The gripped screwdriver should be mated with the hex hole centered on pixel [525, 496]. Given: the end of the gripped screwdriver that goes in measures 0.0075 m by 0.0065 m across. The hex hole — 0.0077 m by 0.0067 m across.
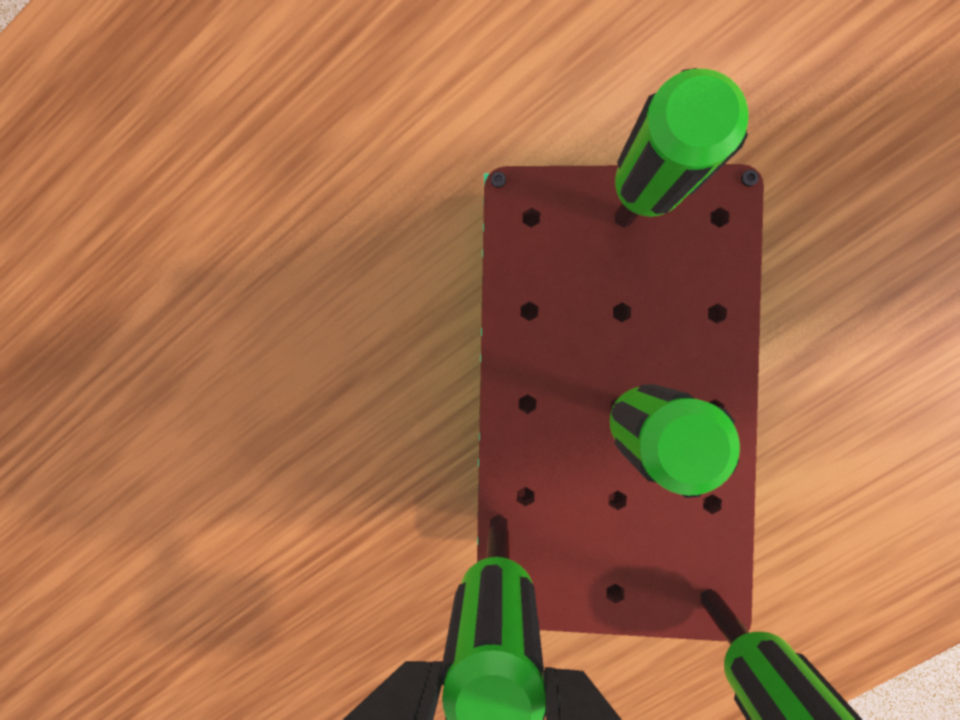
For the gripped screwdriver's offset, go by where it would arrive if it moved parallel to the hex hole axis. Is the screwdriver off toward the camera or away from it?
away
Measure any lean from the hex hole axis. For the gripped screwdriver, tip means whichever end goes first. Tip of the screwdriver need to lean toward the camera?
No
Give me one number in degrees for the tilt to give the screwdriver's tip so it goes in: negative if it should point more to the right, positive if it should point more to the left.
-2°
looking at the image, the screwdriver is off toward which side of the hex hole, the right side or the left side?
the left side
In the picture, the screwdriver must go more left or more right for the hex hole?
More right
